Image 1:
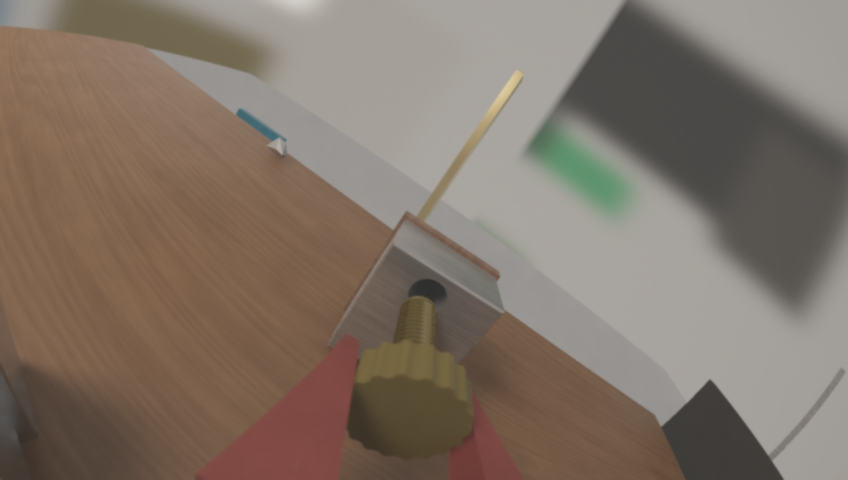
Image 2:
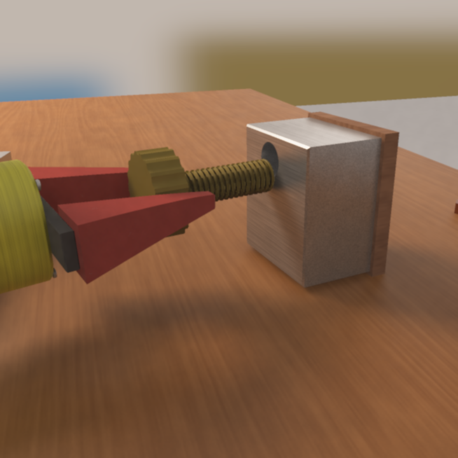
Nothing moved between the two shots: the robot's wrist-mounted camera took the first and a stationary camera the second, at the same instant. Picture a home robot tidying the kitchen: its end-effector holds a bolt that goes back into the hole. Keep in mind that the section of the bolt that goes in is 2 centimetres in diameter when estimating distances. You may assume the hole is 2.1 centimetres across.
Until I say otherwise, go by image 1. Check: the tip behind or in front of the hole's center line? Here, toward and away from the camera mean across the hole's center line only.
Behind
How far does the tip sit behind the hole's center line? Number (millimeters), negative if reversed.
+8
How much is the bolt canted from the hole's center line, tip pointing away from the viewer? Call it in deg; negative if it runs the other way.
-1
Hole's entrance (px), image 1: [427, 296]
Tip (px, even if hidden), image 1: [418, 311]
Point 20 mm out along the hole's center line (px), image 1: [424, 316]
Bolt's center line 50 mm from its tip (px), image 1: [410, 373]
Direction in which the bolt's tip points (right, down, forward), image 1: [0.05, -0.33, 0.94]
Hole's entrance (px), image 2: [269, 159]
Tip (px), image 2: [266, 175]
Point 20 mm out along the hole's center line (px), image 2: [238, 164]
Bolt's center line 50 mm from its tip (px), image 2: [188, 188]
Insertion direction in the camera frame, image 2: [0.91, -0.17, 0.39]
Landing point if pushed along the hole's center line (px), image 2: [269, 174]
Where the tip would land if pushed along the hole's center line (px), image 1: [418, 309]
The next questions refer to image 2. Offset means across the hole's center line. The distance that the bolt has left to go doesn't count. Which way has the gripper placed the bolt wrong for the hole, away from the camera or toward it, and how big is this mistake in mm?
Away from the camera, 2 mm.
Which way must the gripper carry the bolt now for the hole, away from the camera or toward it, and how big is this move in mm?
Toward the camera, 2 mm.
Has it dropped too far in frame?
Yes
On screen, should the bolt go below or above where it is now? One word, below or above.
above
